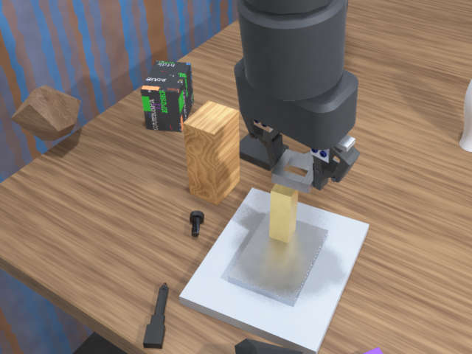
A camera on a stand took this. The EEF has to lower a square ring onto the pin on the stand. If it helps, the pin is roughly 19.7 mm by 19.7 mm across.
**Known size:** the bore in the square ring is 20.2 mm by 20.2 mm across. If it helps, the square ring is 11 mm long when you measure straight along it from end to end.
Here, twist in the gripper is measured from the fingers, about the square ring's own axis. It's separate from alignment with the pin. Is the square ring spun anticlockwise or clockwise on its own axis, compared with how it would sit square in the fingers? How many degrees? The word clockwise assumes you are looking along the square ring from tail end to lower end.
15° anticlockwise
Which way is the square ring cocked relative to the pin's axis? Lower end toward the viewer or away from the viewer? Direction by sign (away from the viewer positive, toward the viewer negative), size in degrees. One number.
1
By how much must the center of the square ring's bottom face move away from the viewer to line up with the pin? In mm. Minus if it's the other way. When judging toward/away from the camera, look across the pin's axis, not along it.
5.5
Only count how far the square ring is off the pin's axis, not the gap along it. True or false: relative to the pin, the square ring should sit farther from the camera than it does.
True
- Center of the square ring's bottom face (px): (296, 175)
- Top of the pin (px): (285, 187)
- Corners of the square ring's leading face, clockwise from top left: (285, 157), (323, 169), (309, 194), (270, 181)
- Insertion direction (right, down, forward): [0.02, 0.74, 0.67]
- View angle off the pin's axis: 47°
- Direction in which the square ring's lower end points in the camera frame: [0.01, 0.73, 0.68]
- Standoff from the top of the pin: 20.0 mm
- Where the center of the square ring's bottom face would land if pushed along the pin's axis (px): (295, 192)
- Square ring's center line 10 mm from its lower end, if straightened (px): (297, 166)
